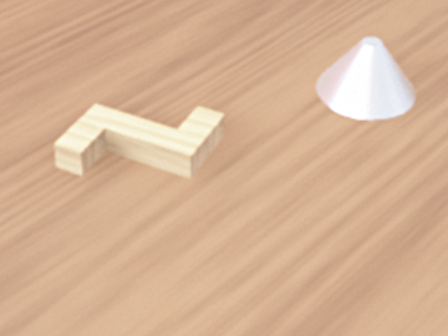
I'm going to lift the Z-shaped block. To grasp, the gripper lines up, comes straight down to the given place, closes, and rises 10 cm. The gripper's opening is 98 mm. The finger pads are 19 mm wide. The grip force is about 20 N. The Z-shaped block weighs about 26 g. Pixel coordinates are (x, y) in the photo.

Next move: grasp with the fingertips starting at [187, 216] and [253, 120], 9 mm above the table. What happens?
The fingers miss it, and close on air.
